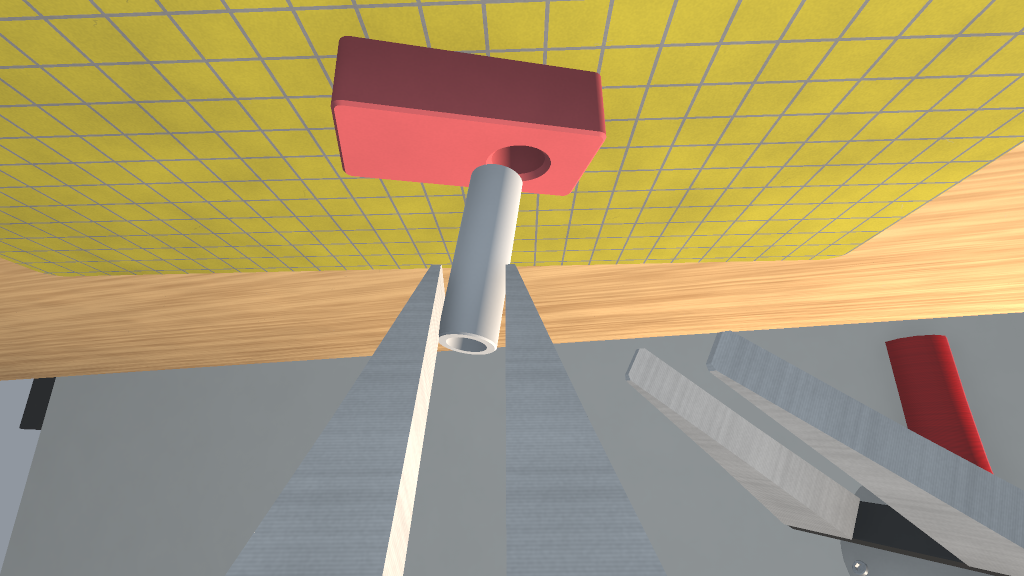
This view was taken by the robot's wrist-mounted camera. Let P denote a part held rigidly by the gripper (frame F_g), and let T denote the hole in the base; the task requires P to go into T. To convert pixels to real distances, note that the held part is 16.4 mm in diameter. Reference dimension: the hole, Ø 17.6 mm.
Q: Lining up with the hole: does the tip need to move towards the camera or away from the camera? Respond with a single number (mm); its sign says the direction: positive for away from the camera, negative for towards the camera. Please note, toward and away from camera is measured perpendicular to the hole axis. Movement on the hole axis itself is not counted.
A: +3.8
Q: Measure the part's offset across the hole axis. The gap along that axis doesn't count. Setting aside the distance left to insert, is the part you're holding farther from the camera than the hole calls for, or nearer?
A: Nearer
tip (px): (496, 181)
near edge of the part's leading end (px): (496, 164)
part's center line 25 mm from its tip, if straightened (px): (496, 254)
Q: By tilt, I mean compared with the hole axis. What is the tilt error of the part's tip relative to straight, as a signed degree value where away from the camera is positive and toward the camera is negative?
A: +7°
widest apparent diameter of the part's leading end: 52 px
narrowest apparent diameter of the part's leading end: 32 px
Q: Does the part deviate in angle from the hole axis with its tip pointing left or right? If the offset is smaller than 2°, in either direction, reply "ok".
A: right
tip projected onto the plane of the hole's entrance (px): (496, 158)
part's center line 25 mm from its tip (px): (484, 249)
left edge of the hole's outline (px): (491, 164)
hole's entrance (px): (518, 164)
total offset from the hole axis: 8.0 mm
